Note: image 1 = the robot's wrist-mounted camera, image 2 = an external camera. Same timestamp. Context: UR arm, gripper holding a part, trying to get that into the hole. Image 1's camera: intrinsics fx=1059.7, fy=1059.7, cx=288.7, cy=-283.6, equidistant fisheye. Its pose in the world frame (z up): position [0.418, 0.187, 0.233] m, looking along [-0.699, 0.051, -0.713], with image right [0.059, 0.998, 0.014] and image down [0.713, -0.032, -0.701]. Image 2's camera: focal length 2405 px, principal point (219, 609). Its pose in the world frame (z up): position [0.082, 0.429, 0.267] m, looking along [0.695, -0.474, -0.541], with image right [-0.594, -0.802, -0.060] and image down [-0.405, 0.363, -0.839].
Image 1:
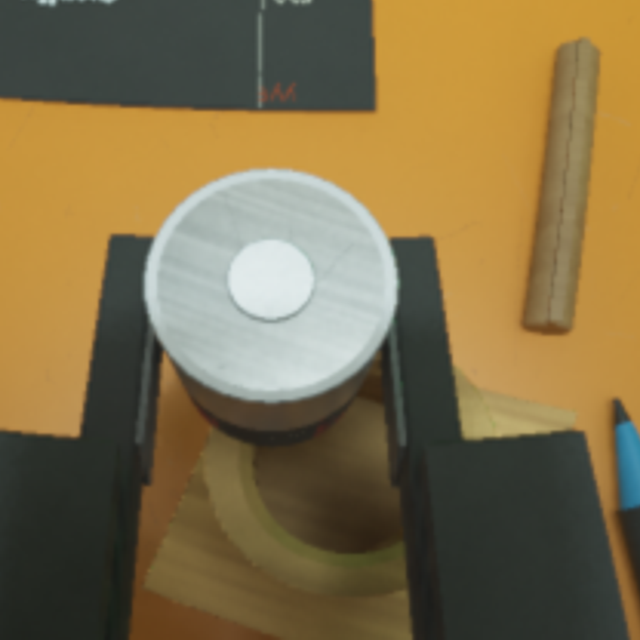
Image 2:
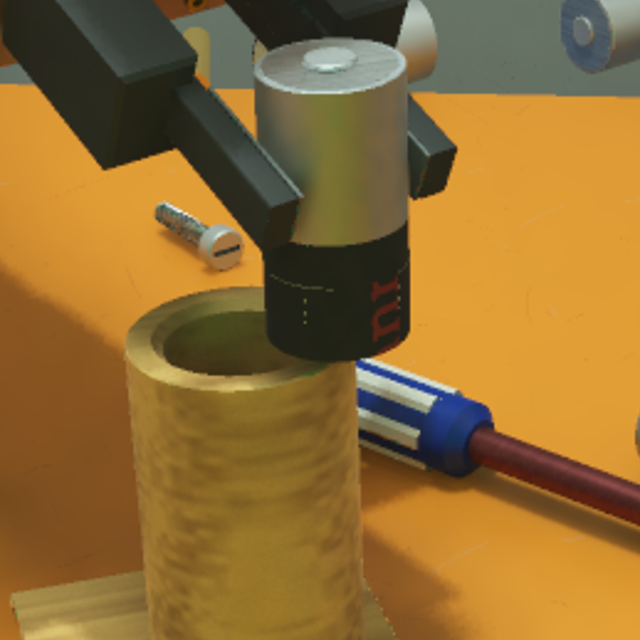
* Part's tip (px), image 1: (272, 362)
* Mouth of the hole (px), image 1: (353, 461)
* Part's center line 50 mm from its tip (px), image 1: (271, 281)
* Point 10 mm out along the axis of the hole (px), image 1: (358, 456)
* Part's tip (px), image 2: (338, 330)
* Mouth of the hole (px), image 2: (239, 335)
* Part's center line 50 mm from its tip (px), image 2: (329, 63)
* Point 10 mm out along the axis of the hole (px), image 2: (236, 285)
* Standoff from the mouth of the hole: 2.9 mm
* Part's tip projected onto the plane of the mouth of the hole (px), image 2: (338, 345)
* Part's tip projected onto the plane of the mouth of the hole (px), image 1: (272, 365)
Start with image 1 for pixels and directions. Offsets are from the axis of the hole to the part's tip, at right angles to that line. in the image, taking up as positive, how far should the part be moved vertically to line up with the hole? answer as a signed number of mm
-15.0 mm
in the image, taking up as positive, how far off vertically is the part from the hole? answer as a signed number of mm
+15.0 mm
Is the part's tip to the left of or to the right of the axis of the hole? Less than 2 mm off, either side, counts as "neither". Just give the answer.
Left
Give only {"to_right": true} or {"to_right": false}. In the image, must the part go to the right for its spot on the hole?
{"to_right": true}
